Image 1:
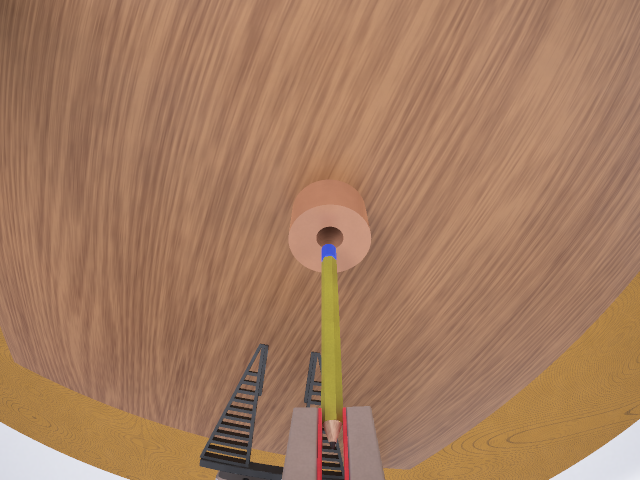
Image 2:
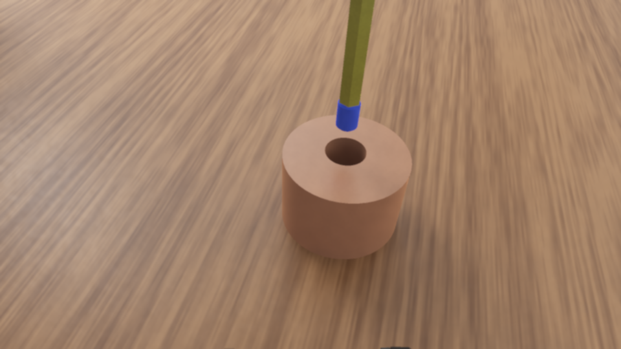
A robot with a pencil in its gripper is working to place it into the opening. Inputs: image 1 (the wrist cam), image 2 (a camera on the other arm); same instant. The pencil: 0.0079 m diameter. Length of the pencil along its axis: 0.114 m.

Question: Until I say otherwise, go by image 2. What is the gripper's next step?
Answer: It's lined up and straight, so slide it straight in.
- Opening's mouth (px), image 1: (329,238)
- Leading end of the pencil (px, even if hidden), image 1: (328,248)
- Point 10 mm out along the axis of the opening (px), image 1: (330,248)
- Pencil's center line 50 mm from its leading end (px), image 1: (330,314)
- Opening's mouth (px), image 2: (345,151)
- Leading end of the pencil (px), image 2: (346,126)
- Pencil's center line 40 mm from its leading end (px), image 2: (359,22)
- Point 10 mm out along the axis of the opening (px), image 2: (348,130)
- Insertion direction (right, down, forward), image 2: [-0.05, 0.70, 0.71]
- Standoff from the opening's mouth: 11 mm
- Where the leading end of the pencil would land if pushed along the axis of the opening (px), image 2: (343,150)
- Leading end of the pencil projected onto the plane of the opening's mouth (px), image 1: (328,237)
